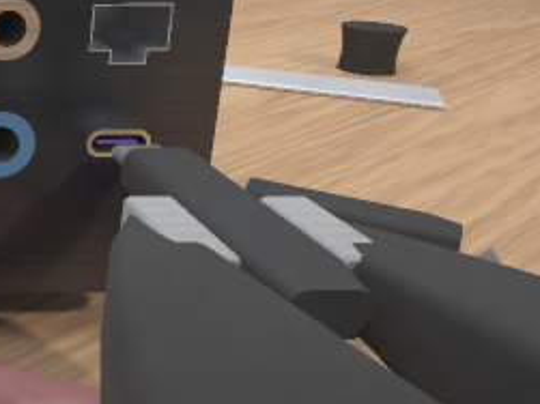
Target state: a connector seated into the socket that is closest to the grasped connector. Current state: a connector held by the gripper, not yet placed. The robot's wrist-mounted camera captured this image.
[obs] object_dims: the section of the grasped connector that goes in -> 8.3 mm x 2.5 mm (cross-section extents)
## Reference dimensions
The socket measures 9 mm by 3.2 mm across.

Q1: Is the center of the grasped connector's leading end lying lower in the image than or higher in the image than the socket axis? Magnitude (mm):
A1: 0 mm

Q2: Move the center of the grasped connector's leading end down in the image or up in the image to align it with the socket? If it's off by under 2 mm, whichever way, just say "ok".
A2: ok
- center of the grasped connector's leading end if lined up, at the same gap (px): [128, 152]

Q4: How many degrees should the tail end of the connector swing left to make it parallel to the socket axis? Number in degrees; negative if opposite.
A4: 0
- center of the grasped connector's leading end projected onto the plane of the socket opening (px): [126, 142]
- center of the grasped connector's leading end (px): [136, 151]
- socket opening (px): [118, 143]
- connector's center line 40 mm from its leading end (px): [289, 280]
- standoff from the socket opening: 4 mm
